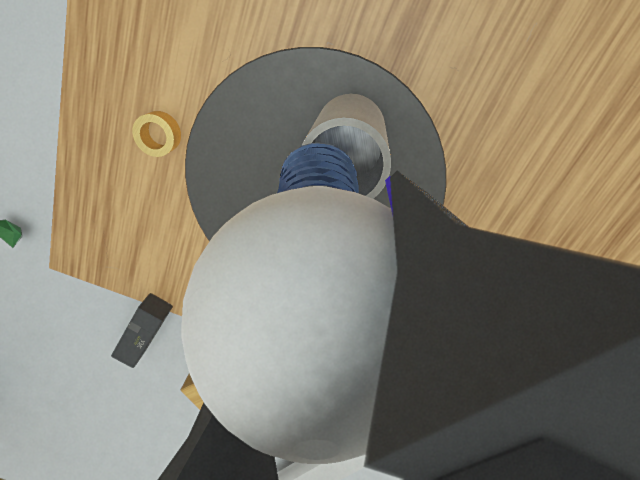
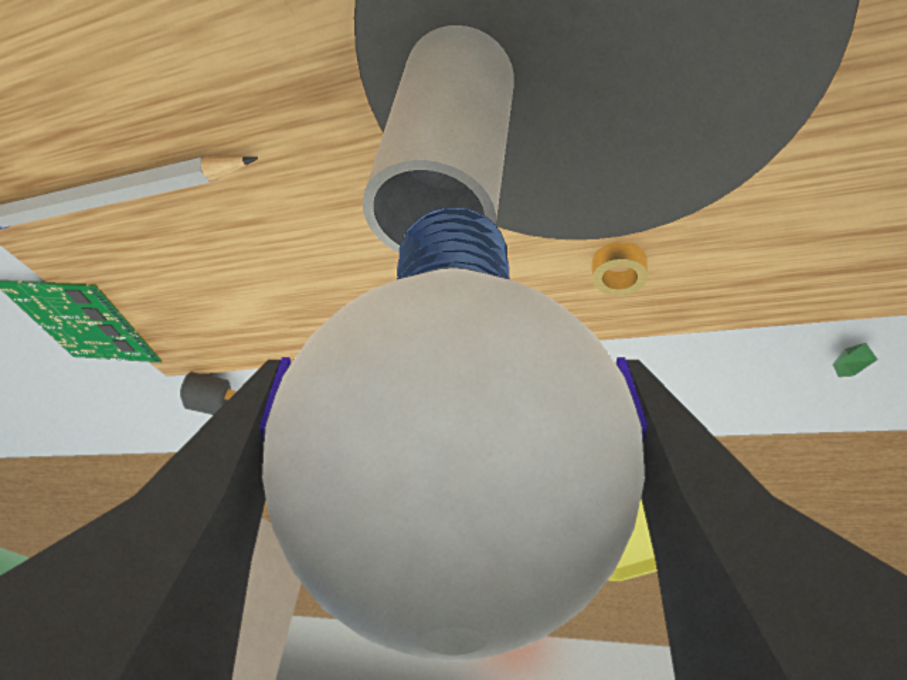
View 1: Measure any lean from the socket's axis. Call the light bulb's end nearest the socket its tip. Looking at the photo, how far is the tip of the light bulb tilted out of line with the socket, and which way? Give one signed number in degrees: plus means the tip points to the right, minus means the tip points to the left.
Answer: -9°

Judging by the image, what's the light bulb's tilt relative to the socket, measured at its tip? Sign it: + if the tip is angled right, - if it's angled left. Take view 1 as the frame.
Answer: -9°

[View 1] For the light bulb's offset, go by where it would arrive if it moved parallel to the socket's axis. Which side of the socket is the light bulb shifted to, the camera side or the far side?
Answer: The far side, 4 mm.

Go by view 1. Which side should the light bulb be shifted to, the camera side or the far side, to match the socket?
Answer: The camera side, 4 mm.

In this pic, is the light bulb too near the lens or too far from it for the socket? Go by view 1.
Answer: Too far

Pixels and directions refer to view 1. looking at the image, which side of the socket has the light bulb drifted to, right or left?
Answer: left

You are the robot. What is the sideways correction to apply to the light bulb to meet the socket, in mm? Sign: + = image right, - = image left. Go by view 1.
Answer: +8 mm

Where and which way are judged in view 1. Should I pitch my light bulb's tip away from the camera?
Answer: Yes.
